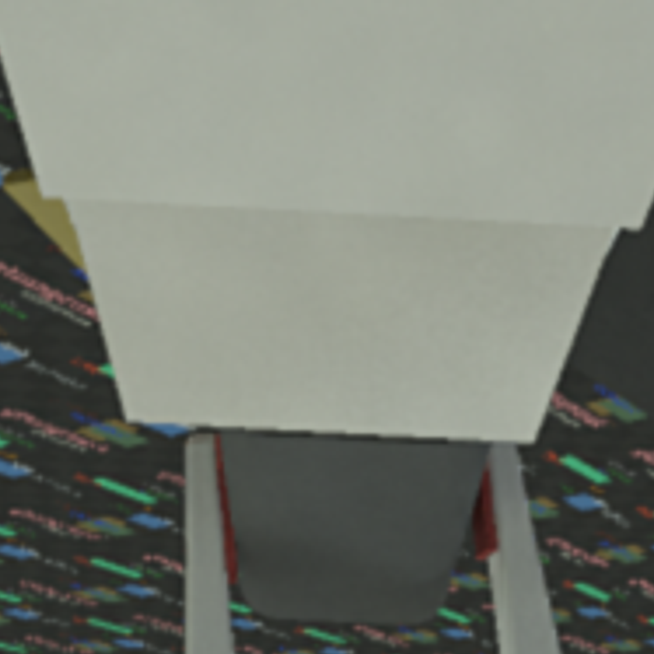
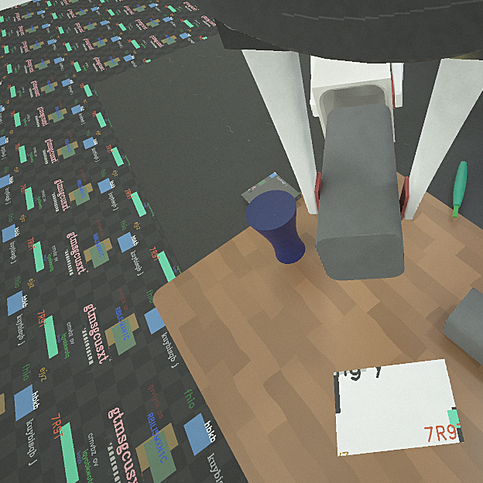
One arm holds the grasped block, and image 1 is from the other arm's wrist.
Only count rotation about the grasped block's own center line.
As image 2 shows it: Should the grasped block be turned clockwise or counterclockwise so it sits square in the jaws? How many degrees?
9° clockwise
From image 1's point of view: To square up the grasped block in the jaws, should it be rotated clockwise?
no
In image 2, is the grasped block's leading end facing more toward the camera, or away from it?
away
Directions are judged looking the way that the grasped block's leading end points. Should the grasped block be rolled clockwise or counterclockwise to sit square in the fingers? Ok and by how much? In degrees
9° clockwise
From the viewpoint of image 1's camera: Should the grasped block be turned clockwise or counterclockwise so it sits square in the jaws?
counterclockwise
